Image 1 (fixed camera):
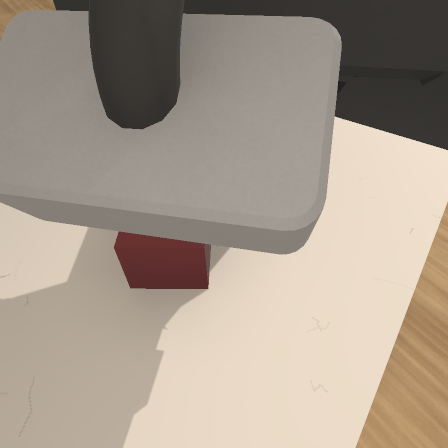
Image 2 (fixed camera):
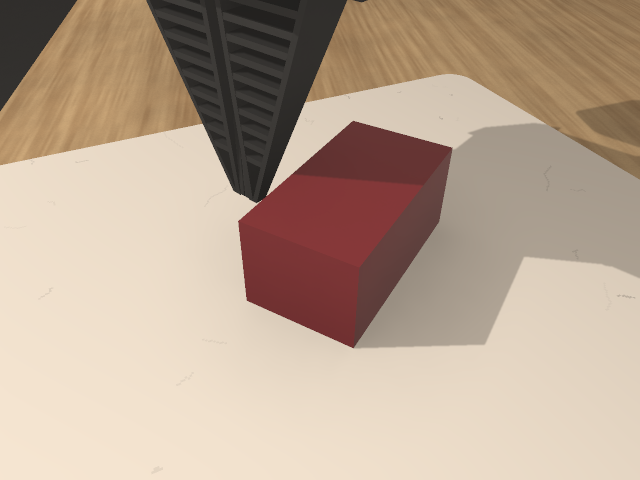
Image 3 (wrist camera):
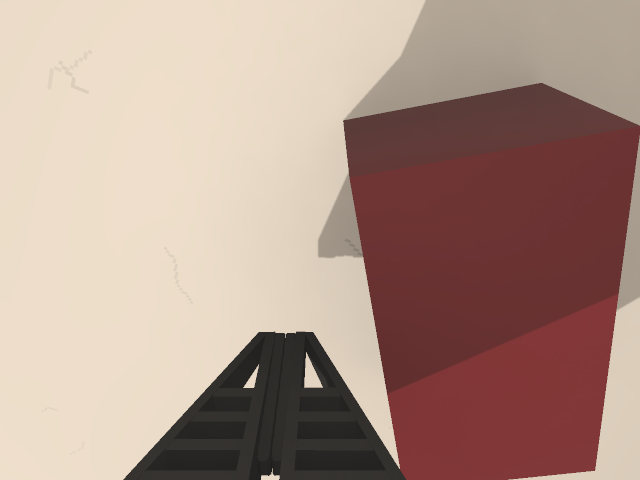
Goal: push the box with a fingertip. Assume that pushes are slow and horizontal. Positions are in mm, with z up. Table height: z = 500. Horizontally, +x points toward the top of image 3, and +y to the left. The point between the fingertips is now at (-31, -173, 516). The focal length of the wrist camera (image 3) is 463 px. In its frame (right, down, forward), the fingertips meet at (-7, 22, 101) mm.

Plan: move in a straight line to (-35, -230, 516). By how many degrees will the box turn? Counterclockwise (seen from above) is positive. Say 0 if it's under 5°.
52
